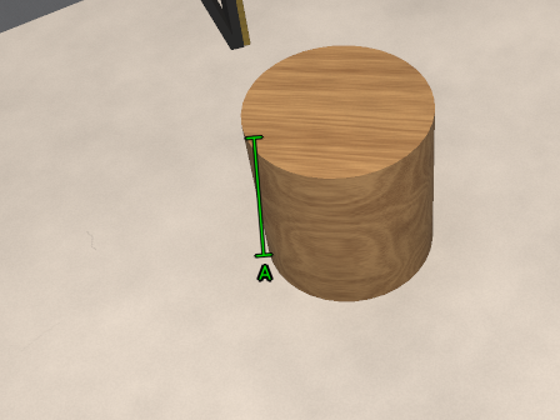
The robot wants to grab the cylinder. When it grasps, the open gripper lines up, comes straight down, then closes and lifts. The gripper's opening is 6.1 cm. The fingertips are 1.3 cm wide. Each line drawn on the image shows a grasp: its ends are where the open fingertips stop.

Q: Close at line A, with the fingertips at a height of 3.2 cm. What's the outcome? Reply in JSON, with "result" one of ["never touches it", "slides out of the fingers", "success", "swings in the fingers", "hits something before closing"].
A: {"result": "slides out of the fingers"}
